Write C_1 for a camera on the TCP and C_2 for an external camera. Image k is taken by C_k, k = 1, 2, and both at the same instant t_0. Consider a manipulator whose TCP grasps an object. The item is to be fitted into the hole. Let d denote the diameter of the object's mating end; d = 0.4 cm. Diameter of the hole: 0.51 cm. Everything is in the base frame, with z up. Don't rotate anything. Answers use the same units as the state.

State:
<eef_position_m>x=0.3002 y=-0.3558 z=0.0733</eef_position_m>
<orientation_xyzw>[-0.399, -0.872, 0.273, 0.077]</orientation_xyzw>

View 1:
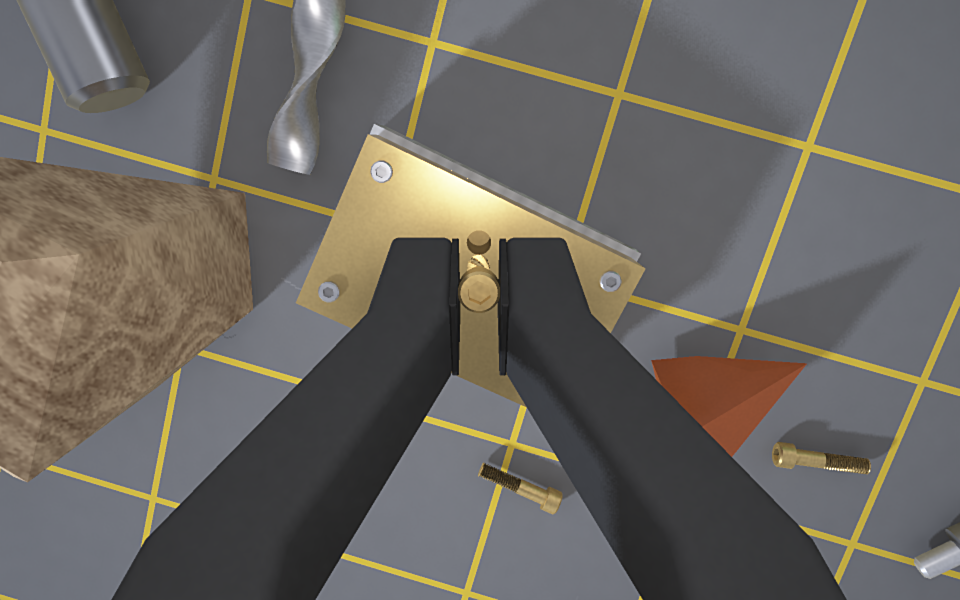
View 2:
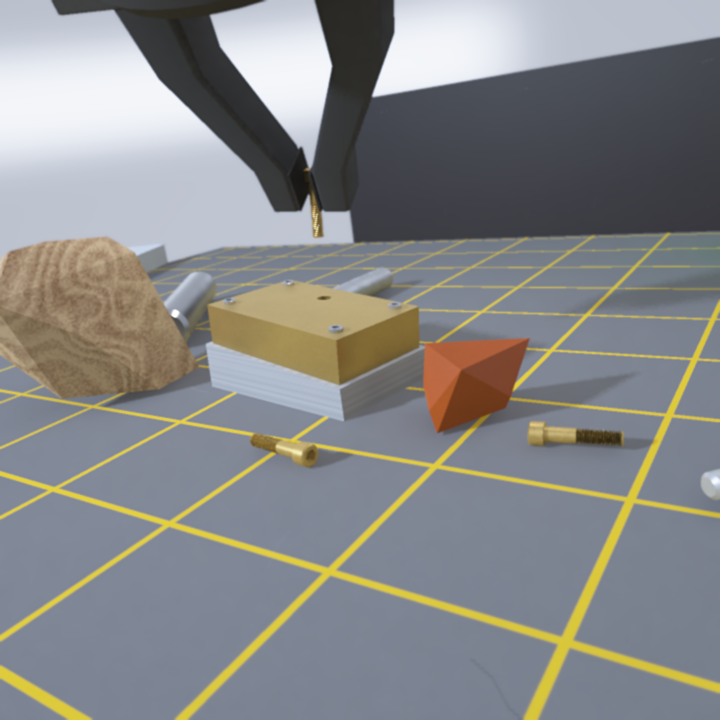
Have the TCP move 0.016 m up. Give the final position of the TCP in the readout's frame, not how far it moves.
x=0.3002 y=-0.3558 z=0.0893
